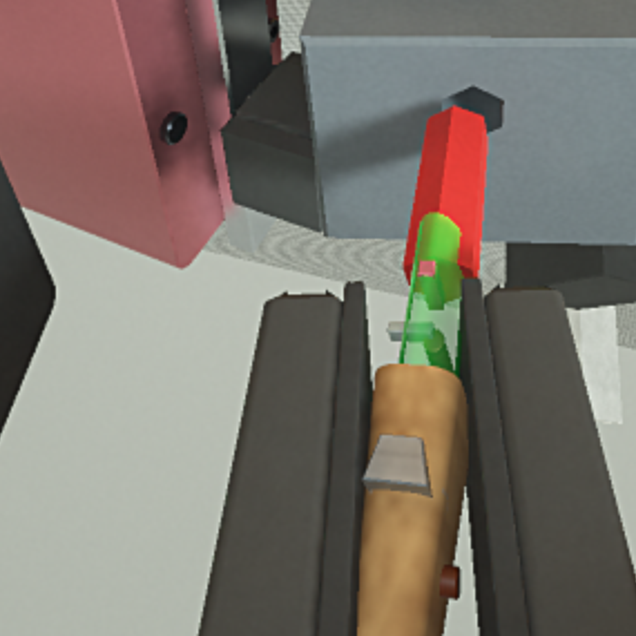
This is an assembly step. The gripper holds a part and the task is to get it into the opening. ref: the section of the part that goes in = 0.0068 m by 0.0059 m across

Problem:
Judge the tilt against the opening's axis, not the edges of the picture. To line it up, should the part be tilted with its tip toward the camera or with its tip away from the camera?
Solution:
Tilt it 5° with its tip away from the camera.
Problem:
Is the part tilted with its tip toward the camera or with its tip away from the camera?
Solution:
It's tilted 5° with its tip toward the camera.
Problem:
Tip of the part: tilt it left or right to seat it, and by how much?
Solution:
Left by 7°
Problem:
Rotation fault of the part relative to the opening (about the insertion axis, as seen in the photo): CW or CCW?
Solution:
CCW
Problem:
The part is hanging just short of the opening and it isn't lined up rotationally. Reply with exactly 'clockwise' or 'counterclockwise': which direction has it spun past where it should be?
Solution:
counterclockwise
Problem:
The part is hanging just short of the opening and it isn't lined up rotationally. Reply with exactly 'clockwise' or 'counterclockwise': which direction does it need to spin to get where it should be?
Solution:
clockwise
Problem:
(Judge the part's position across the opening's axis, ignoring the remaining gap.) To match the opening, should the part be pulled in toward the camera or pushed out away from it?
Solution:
Pulled in
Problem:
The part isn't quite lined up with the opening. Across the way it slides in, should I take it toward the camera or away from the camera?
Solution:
toward
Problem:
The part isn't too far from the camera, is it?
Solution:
Yes, it is.
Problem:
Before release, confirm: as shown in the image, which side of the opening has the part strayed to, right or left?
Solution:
Left
